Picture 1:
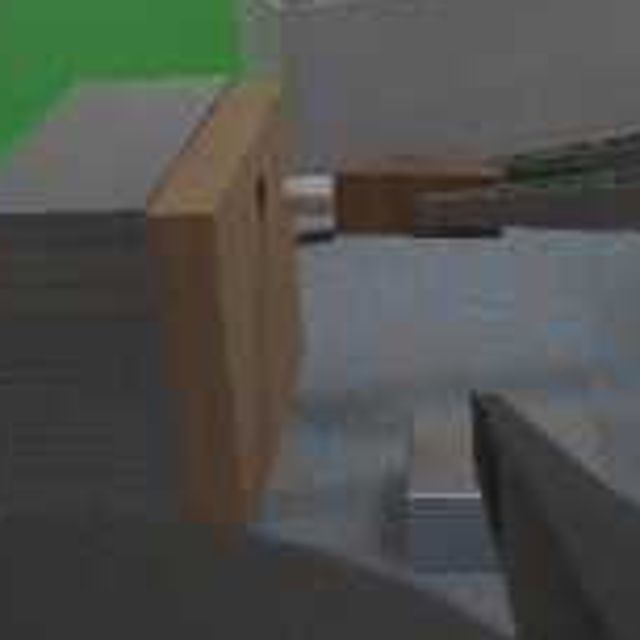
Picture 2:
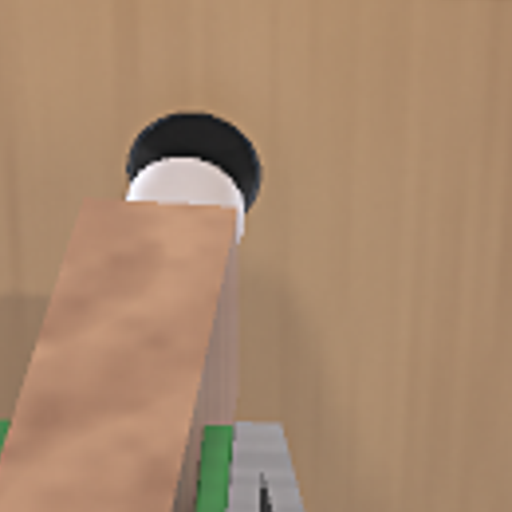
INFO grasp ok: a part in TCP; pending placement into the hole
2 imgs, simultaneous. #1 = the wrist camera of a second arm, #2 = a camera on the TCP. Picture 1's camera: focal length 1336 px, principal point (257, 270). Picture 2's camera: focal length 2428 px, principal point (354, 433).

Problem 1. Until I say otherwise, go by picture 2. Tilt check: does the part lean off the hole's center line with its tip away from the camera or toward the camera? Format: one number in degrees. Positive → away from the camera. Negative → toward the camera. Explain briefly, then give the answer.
Tip at (186, 206)
30 mm back along its center line: (120, 463)
If it were straight, that would be at (138, 450)
The difference has a component of 16.6 px away from the camera
At about 13.75 px/mm, that's 16.6 / 13.75 = 1.2 mm
Its back end leans asin(1.2 / 30) = 2° that way, so its tip points toward the camera
So: -2
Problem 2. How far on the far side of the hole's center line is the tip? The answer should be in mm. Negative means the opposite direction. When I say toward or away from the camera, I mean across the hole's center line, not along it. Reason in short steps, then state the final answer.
Picture 2: tip at (186, 206), hole at (194, 172)
Picture 1: tip at (285, 196), hole at (261, 197)
Let g be the gap along the axis, d the offset away from picture 2's camera, and s the offset to the right in picture 2
s ≈ -0.1 mm
In picture 2 it looks 2.4 mm out along the axis: 0.48 g + 0.88 d = 2.4
In picture 1 it looks 5.3 mm out along the axis: 0.98 g + 0.03 d + 0.17 s = 5.3
Solving: g = 5.4 mm, d = -0.2 mm
So: -0.2
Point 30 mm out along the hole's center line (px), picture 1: (395, 193)
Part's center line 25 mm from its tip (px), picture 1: (397, 198)
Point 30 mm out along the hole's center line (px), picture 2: (149, 402)
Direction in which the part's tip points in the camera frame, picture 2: [0.07, -0.58, 0.81]
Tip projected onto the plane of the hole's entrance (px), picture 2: (193, 170)
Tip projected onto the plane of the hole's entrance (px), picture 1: (261, 197)
